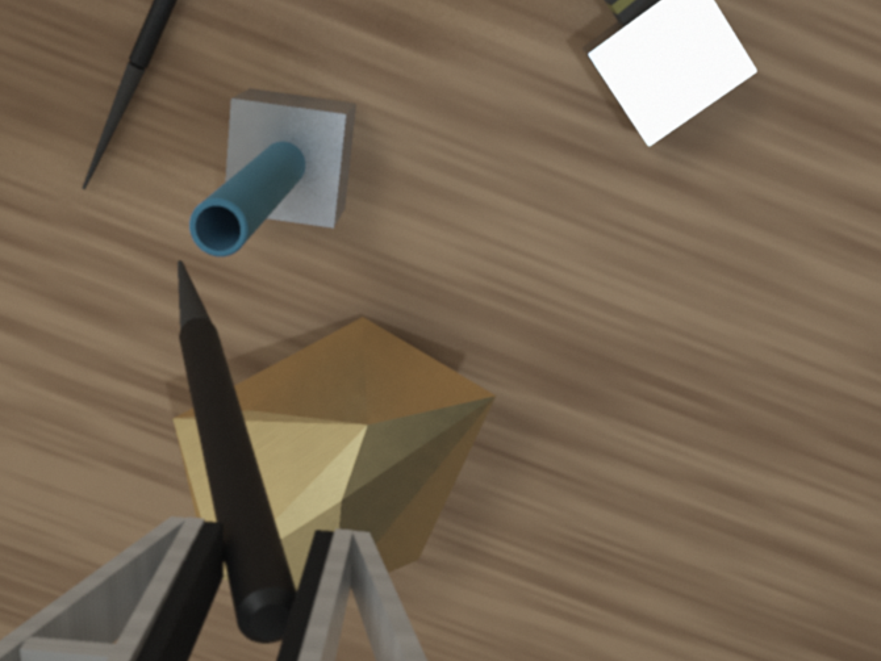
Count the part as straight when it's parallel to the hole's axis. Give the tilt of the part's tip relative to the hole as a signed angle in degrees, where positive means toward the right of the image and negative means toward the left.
-18.3°

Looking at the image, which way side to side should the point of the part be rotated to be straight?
Right
